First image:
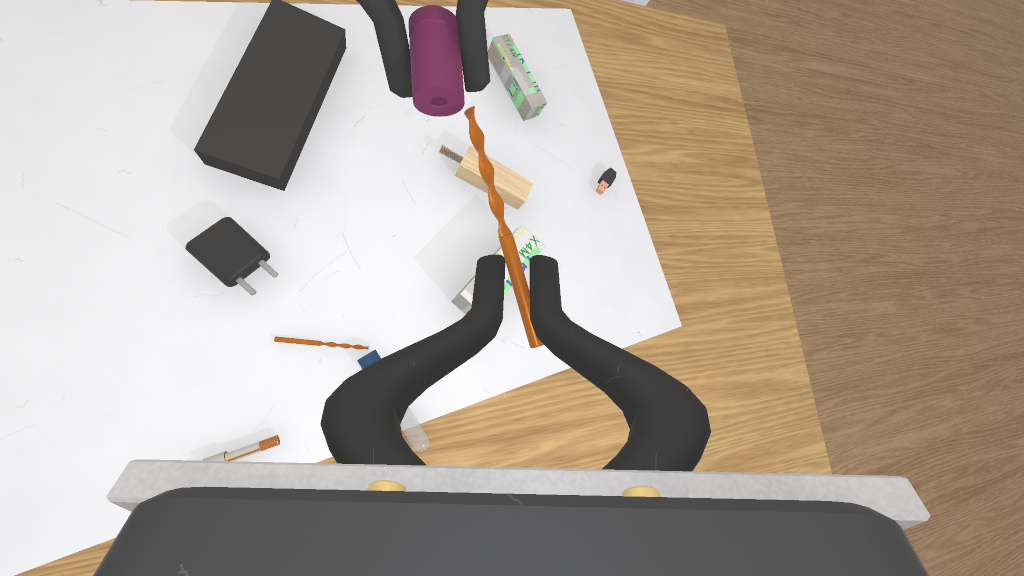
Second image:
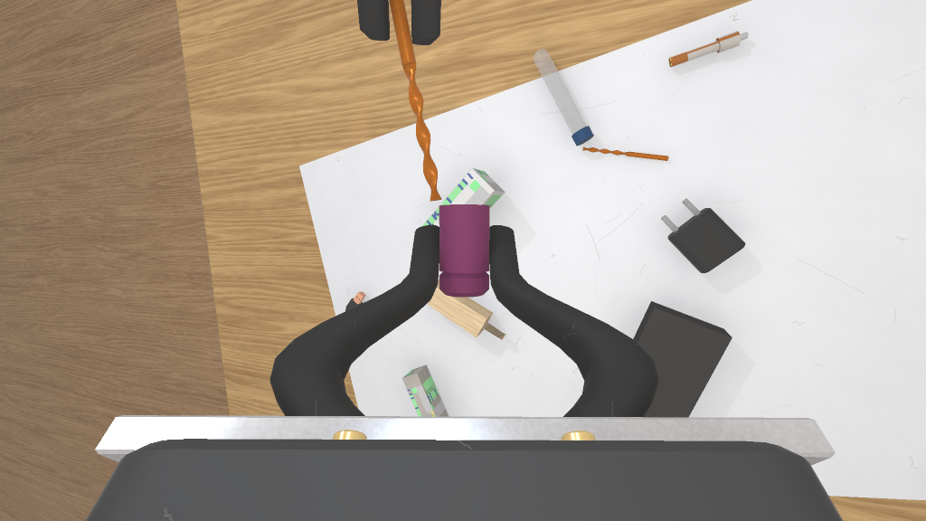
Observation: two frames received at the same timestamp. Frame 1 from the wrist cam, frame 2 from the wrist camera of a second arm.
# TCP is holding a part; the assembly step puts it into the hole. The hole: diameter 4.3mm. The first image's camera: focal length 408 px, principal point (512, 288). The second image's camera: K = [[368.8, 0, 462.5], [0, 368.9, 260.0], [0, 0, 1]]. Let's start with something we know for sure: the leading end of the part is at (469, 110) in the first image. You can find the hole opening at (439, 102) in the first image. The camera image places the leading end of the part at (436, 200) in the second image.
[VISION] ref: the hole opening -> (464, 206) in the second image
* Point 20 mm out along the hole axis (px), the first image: (443, 174)
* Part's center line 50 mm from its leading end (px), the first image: (520, 286)
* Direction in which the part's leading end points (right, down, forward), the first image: [-0.27, -0.96, 0.11]
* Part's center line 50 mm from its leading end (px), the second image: (399, 13)
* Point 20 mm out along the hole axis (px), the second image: (464, 130)
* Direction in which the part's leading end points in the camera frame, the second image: [0.19, 0.98, 0.08]
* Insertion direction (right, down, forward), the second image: [0.00, 1.00, 0.09]
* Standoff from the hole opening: 0.0017 m
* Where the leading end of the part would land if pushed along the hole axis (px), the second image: (436, 206)
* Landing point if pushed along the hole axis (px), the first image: (468, 104)

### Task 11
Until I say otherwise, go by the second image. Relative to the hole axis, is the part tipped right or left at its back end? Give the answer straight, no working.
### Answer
Left

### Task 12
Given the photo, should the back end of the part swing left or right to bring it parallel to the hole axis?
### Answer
Right

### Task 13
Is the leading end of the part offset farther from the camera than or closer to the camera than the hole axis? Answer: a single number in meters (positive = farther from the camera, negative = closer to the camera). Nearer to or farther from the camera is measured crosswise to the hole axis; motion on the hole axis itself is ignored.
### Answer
0.0021

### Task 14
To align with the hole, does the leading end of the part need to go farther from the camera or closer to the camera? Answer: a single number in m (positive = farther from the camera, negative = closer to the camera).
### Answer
-0.0021

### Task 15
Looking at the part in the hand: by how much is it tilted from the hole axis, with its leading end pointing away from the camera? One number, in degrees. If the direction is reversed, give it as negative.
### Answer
-1

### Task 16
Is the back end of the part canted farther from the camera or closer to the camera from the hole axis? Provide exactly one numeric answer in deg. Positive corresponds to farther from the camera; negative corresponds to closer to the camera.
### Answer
1

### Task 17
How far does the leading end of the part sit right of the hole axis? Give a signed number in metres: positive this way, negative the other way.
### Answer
-0.0077

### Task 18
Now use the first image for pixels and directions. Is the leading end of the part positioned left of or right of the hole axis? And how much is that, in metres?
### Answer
Right, 0.0079 m

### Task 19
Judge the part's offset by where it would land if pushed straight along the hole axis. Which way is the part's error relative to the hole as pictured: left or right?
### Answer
Right
